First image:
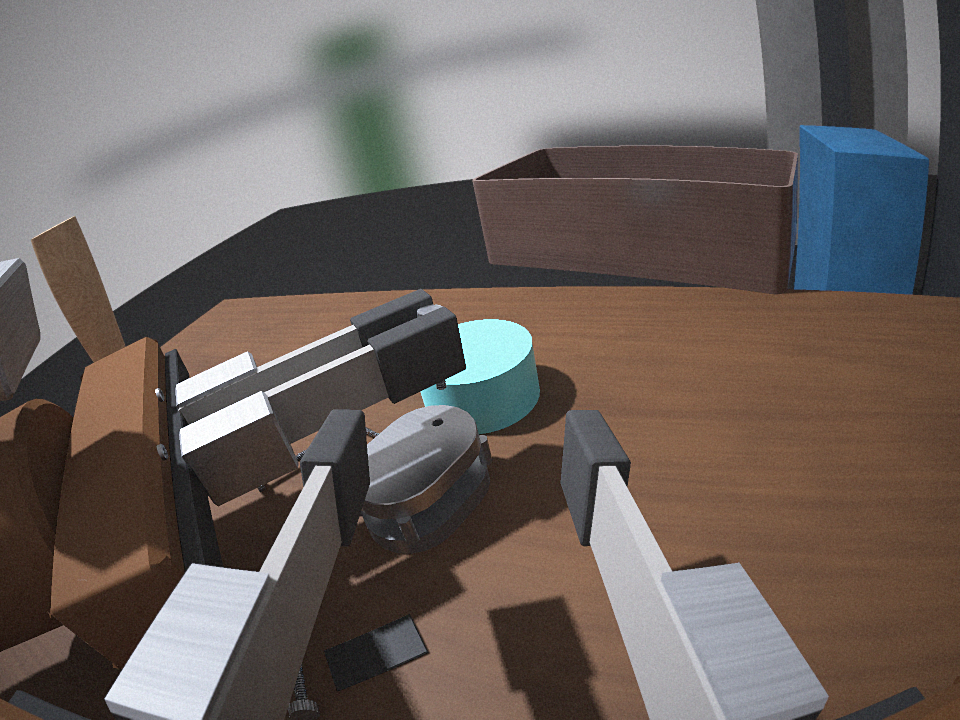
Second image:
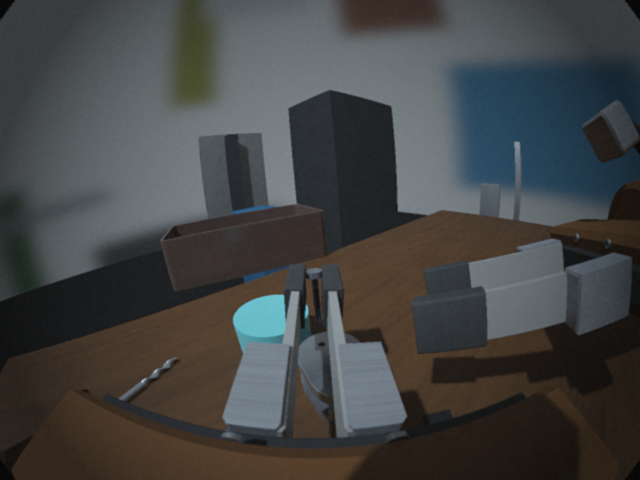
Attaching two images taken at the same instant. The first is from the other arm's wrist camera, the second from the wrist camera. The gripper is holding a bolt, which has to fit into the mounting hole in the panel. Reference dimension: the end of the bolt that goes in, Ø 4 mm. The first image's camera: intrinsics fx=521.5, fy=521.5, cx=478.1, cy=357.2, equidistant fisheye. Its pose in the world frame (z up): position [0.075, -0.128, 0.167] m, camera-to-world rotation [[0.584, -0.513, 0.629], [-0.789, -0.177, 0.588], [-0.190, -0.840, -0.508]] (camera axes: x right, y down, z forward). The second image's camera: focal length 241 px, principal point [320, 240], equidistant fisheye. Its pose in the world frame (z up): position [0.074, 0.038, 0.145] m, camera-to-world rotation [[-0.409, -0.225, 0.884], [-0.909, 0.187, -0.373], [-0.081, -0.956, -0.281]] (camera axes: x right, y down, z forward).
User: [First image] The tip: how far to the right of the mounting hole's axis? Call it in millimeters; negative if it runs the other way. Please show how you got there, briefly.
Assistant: Tip at [441, 387], mounting hole at [437, 422]
Gap along the axis ≈ 13.4 mm
Pushed straight in, it lands at [449, 415]
Its miss has a component of 13.3 px to the right
Scale that way ≈ 2.56 px/mm
Offset = 13.3 / 2.56 = 5.2 mm
Final answer: 5.2
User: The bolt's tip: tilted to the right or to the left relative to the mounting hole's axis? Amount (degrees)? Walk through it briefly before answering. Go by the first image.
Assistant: Tip at [441, 387]
30 mm back along its center line: [430, 314]
If it were straight, that would be at [422, 317]
The difference has a component of 9.3 px to the right
At about 2.84 px/mm, that's 9.3 / 2.84 = 3.3 mm
Its upper end leans asin(3.3 / 30) = 6° that way, so its tip points to the left
Final answer: Left, 6°
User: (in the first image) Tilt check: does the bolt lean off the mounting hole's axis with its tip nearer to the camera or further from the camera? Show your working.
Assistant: Tip at [441, 387]
30 mm back along its center line: [430, 314]
If it were straight, that would be at [422, 317]
The difference has a component of 1.3 px further from the camera
At about 1.19 px/mm, that's 1.3 / 1.19 = 1.1 mm
Its upper end leans asin(1.1 / 30) = 2° that way, so its tip points nearer to the camera
Final answer: Nearer
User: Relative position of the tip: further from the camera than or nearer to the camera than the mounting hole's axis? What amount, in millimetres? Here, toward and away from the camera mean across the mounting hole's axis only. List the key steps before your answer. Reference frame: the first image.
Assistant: The first image: tip at [441, 387], mounting hole at [437, 422]
The second image: tip at [318, 321], mounting hole at [321, 343]
Let g be the gap along the axis, d the offset away from the first image's camera, and s the offset to the right in the first image
s ≈ 5.2 mm
In the first image it looks 12.1 mm out along the axis: 0.81 g + 0.59 d - 0.01 s = 12.1
In the second image it looks -0.4 mm across the axis (right is positive): -0.94 d + 0.34 s = -0.4
Solving: g = 13.3 mm, d = 2.3 mm
Final answer: Further, 2.3 mm
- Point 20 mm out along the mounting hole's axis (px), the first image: [424, 380]
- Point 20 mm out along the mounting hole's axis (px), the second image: [319, 317]
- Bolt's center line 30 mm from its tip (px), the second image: [314, 273]
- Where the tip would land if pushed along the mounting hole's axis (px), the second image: [320, 338]
